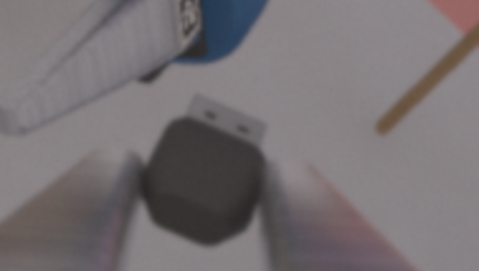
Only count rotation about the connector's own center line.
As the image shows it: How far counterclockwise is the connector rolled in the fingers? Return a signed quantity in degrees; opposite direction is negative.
-18
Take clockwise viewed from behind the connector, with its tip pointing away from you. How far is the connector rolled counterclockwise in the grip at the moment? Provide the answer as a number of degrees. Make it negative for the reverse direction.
-18
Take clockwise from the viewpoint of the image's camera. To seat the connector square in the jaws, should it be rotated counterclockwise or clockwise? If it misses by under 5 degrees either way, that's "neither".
Counterclockwise
